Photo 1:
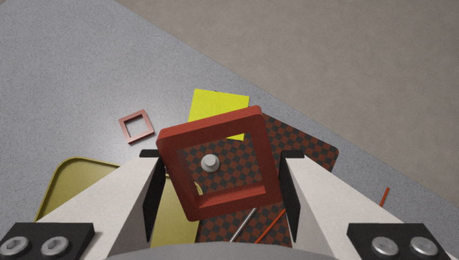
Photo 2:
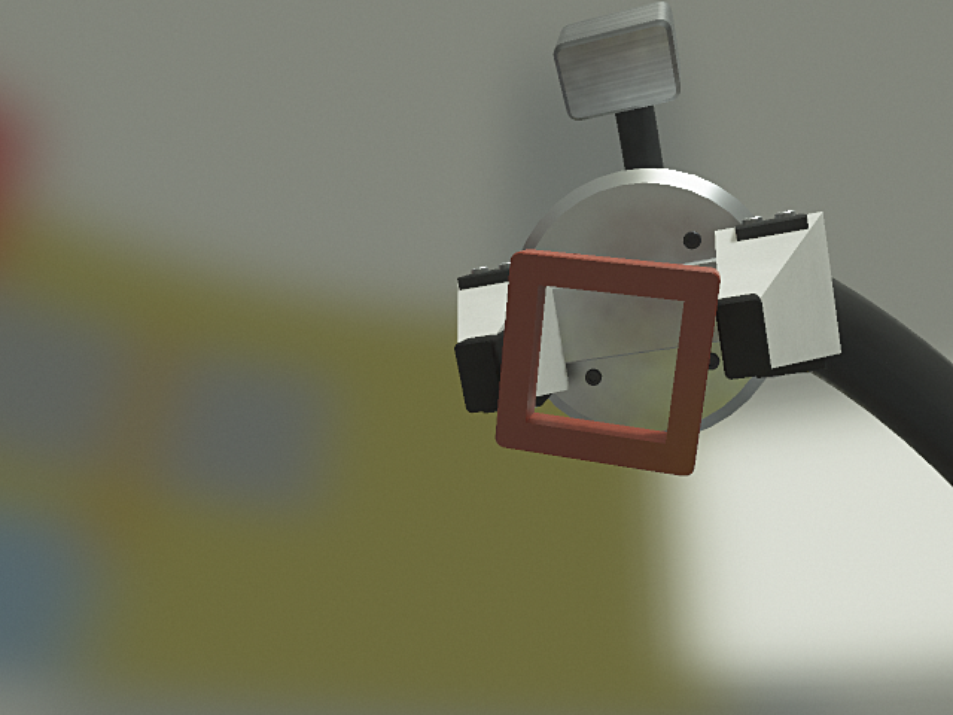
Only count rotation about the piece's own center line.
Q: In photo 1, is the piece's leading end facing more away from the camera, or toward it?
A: away
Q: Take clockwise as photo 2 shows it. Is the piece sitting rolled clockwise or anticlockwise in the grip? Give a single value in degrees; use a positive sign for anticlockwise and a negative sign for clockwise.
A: -16
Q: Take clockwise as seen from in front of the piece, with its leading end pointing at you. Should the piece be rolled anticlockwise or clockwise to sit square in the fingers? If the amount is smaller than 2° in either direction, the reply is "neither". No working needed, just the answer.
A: anticlockwise
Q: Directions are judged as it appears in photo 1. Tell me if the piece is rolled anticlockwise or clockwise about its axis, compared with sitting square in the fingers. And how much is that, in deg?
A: 16° anticlockwise
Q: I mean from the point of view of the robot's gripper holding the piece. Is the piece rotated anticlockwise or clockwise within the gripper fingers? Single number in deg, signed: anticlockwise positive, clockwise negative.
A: +16
